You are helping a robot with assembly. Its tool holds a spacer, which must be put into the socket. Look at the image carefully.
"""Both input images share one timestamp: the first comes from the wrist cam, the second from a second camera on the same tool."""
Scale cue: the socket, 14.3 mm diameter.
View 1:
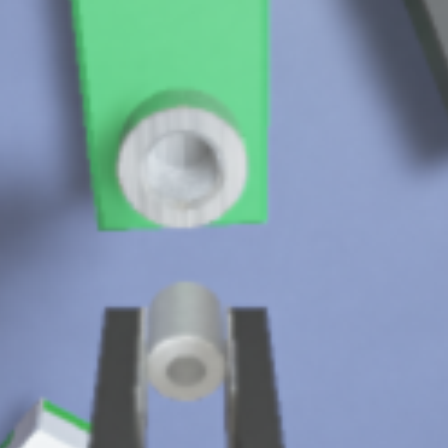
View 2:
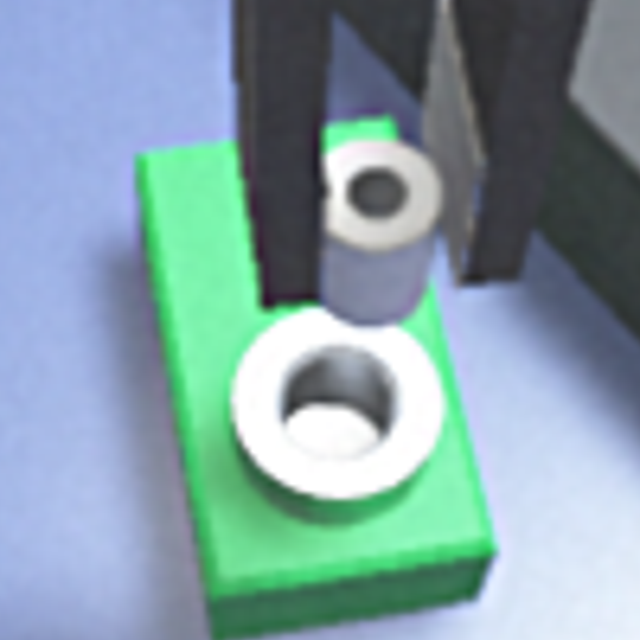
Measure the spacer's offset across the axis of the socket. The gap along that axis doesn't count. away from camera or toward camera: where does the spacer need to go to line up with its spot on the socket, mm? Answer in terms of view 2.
away from camera, 6.5 mm
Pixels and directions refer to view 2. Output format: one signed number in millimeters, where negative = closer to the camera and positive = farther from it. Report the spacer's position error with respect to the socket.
-6.5
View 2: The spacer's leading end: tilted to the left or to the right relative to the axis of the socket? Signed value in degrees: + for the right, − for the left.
1.5
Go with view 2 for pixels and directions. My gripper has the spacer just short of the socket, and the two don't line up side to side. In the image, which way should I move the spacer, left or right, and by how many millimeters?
Left, 1.3 mm
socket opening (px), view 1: (182, 171)
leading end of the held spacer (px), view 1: (185, 313)
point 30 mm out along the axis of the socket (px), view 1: (187, 246)
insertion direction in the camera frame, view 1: [-0.03, -0.61, 0.79]
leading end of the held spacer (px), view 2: (367, 279)
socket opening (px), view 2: (338, 399)
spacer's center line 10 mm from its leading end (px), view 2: (373, 227)
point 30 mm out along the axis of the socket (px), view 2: (355, 277)
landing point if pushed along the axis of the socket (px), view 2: (341, 448)
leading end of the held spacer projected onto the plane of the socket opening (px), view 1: (180, 201)
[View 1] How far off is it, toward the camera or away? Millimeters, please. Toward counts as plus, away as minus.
-6.6 mm
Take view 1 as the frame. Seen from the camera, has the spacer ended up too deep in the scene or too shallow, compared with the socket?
Too deep
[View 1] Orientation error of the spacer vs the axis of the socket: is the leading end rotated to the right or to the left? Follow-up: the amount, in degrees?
1.6 degrees right
